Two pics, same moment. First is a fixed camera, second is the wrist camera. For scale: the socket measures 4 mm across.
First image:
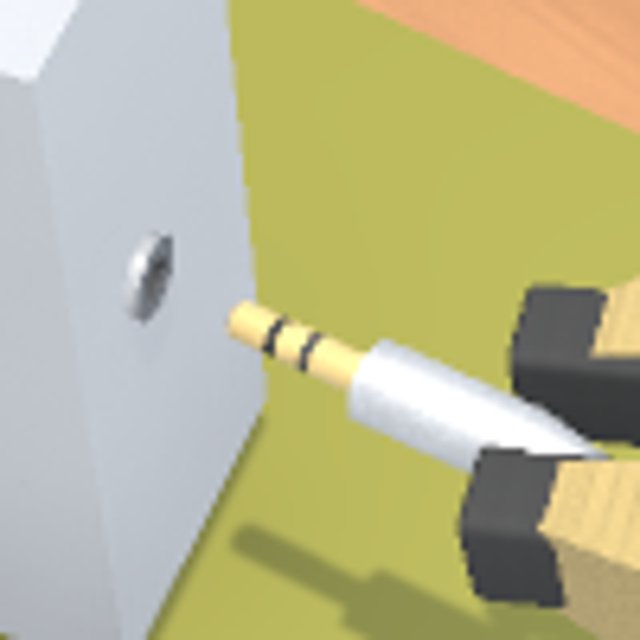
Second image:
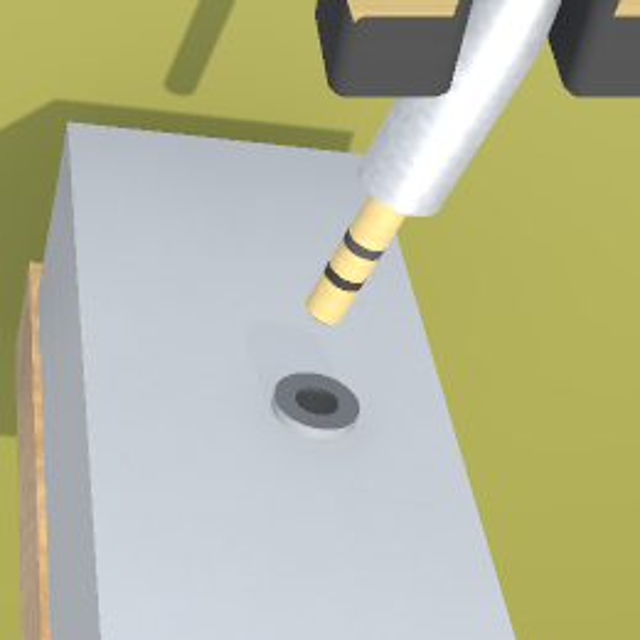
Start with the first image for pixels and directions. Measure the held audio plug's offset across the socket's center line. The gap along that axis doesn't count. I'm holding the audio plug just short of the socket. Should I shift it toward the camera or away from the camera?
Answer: I should shift it toward the camera.
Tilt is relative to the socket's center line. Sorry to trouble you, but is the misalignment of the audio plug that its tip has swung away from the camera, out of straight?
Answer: Yes
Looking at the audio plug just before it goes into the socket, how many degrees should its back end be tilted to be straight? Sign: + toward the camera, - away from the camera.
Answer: -8.7°
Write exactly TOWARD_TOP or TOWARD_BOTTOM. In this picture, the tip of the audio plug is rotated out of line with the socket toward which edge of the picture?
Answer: TOWARD_TOP
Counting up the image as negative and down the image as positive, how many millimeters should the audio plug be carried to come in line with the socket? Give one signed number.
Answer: -1.3 mm
